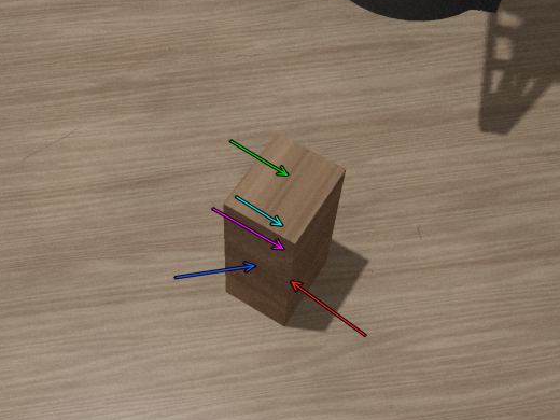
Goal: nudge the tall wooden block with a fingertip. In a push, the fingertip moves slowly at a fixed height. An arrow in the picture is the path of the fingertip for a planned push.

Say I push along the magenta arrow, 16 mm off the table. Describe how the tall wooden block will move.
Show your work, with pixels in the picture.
The push goes from (213, 208) to (282, 248).
In the picture, it goes mostly right.
The center of mass is at (280, 235). Projected to the push's height, it's at (278, 261).
The push's line passes above the center of mass.
Pushing right, above the center of mass, turns it clockwise.
Answer: It slides, and turns clockwise by about 30° (seen from above).
